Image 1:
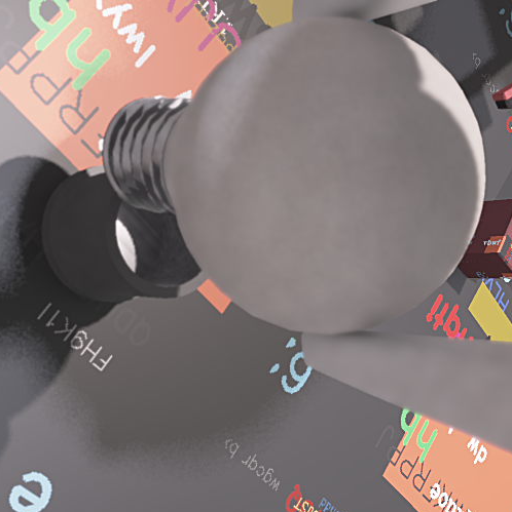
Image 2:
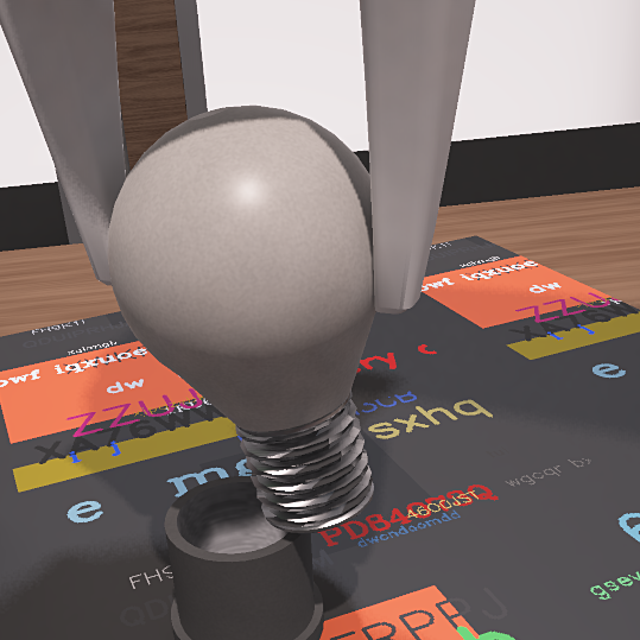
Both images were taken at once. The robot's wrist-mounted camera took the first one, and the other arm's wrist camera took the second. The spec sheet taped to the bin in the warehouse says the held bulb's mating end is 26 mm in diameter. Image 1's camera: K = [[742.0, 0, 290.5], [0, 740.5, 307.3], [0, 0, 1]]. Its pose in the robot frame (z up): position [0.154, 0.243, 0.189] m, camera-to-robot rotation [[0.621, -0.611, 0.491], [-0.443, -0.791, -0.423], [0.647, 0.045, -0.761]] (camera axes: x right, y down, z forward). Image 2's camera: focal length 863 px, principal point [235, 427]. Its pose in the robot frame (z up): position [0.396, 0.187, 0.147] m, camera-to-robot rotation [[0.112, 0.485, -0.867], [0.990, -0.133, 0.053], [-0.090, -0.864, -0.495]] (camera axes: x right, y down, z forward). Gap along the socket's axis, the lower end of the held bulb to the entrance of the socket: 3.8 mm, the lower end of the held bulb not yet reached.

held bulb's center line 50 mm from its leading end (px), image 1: [295, 176]
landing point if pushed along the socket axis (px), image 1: [141, 154]
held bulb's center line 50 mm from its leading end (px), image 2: [259, 292]
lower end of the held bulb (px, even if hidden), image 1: [149, 153]
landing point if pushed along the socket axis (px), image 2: [319, 515]
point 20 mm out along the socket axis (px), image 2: [228, 440]
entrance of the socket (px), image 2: [236, 515]
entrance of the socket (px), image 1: [168, 230]
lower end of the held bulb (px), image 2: [319, 501]

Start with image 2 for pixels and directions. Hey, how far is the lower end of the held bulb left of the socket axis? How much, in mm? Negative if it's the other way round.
-18.7

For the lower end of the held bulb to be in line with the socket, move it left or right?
left

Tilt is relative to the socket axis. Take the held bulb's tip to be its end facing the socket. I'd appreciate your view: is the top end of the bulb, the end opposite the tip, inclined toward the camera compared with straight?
No

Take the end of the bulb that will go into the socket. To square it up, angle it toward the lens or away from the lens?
Away from the lens

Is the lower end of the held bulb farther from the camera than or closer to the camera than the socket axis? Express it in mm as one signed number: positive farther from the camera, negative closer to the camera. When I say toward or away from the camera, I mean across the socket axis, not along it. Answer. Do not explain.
-2.3

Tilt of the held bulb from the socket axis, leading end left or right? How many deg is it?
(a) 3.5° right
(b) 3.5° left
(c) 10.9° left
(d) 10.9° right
d

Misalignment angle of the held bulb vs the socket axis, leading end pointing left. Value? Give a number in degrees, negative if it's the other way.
-10.9

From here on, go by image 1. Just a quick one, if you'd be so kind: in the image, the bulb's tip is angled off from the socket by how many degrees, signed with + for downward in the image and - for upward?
-11.3°

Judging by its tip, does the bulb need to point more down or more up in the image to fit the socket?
down

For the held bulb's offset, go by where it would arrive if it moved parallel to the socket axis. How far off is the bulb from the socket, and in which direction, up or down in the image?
18.5 mm up

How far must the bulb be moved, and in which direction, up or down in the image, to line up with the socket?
18.5 mm down
